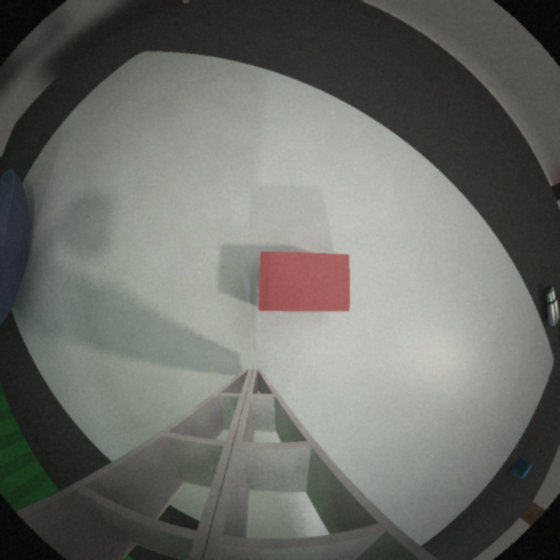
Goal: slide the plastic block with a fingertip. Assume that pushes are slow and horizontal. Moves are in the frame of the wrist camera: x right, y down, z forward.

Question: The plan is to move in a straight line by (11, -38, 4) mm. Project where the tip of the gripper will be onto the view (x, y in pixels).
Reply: (280, 291)

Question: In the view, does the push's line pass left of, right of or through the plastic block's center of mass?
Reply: Left of it

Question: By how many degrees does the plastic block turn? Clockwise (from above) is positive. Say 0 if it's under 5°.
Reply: 21

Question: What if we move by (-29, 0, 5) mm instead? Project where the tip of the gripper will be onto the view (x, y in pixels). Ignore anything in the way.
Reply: (195, 371)

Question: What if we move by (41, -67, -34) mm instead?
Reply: (386, 193)
